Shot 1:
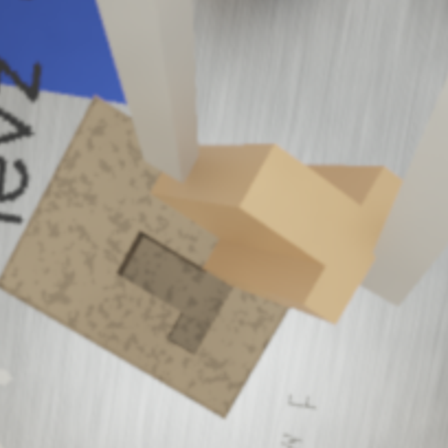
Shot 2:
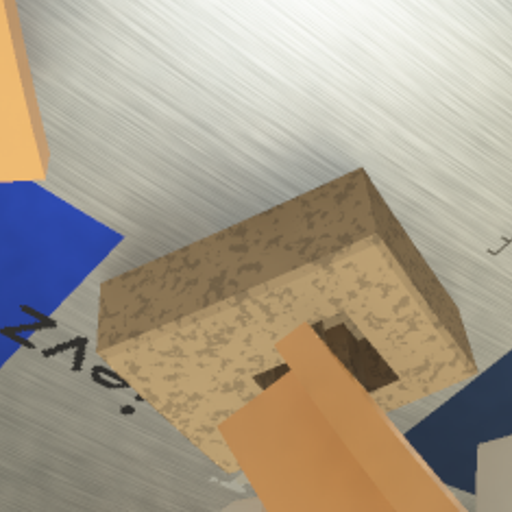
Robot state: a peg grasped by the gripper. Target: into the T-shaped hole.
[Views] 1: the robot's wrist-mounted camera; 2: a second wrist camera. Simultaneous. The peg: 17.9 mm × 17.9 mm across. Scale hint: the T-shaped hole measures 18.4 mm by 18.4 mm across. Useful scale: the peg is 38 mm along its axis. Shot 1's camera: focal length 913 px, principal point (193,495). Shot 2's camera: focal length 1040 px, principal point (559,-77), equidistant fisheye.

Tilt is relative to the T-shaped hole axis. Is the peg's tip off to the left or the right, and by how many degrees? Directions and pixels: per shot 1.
The left, 18°

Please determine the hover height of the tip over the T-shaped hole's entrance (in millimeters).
14.4 mm

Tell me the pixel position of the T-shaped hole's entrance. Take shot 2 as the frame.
(318,369)

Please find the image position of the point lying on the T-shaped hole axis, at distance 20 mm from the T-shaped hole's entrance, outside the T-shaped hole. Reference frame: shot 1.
(170,272)

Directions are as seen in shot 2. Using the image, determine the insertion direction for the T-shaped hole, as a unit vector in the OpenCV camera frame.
[-0.29, -0.42, 0.86]

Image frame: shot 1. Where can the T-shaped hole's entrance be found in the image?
(174,279)

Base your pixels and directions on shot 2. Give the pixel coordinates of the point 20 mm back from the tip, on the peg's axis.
(355,499)

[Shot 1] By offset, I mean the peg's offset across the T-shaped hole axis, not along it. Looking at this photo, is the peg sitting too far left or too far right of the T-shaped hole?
It's sitting too far right.

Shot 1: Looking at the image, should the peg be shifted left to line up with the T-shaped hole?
Yes

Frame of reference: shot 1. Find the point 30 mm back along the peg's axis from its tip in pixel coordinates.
(290,214)

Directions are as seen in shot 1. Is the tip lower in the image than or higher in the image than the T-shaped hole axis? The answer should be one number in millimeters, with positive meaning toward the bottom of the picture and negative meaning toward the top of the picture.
-10.6

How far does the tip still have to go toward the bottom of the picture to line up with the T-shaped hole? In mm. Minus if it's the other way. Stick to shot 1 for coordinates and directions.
10.6

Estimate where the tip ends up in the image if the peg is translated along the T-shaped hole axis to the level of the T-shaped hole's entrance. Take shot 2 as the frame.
(276,322)

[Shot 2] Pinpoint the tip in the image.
(286,401)

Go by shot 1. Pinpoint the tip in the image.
(211,202)

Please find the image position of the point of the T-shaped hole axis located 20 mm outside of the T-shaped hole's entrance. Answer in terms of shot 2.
(337,478)

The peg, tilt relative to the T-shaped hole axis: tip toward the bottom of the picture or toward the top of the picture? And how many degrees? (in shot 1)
up, 10°

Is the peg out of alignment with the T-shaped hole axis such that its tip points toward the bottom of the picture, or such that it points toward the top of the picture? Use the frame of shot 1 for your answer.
up

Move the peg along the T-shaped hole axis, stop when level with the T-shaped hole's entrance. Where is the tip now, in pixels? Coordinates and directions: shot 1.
(210,214)
